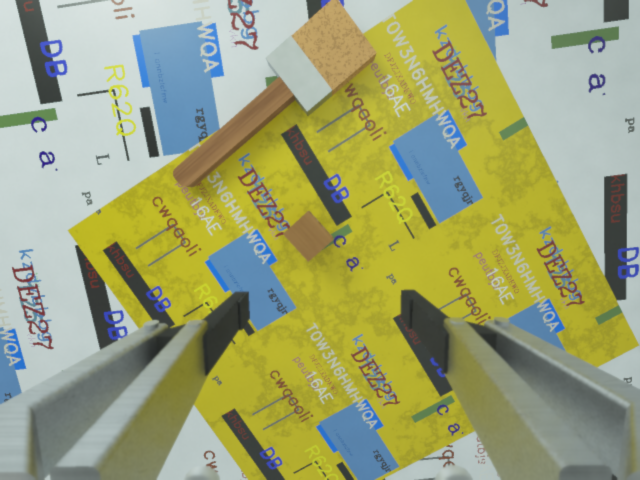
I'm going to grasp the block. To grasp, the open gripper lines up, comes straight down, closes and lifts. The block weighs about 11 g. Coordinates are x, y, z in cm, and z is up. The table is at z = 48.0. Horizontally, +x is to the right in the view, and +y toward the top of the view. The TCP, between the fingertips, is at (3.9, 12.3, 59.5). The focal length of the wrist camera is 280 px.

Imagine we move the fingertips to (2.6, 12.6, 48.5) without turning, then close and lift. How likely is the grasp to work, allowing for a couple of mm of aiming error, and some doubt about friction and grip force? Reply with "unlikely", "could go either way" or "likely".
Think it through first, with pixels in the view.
Open fingertips: (267, 257) and (352, 256)
Their height above the table: 0.5 cm
Way in: clear.
The fingers overlap it by 1.6 cm from their tips.
They meet a corner or a slope.
That's too steep for friction to hold.
Answer: unlikely

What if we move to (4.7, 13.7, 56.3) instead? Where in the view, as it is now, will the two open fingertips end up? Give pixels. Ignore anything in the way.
(274, 264) and (398, 263)

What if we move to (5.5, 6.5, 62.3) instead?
(274, 456) and (450, 456)
